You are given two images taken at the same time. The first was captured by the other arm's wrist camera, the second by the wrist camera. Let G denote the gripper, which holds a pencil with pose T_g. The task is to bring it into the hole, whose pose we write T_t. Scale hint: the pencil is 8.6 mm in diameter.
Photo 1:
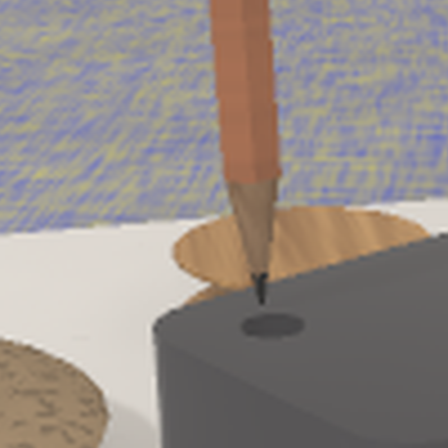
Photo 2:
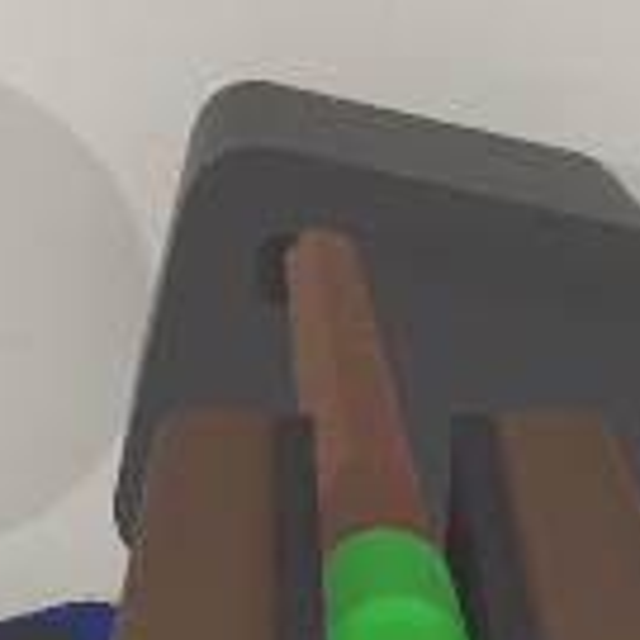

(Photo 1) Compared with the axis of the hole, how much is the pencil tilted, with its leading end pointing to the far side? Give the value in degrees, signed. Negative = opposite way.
-1
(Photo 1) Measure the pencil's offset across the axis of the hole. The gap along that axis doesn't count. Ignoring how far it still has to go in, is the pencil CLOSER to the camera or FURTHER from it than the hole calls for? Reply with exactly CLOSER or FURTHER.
FURTHER
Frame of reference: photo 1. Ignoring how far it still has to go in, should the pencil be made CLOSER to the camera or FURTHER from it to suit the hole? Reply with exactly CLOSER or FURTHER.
CLOSER
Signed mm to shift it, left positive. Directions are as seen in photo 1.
-1 mm
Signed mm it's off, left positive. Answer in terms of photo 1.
1 mm
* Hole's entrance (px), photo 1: (272, 325)
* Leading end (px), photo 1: (261, 302)
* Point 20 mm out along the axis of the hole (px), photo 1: (267, 179)
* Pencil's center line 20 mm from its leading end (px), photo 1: (250, 159)
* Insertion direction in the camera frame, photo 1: [0.07, 0.93, 0.37]
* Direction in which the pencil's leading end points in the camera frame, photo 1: [0.10, 0.93, 0.34]
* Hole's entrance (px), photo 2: (284, 270)
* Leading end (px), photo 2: (316, 230)
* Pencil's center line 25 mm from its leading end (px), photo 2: (325, 277)
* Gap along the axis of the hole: 1 mm
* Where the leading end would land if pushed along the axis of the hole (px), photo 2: (316, 228)
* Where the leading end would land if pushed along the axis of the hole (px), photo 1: (261, 309)
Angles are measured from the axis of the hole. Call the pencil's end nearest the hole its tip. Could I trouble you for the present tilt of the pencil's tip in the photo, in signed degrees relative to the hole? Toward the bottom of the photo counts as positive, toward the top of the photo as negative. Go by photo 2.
+2°
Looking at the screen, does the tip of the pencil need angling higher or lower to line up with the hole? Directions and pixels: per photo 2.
Higher
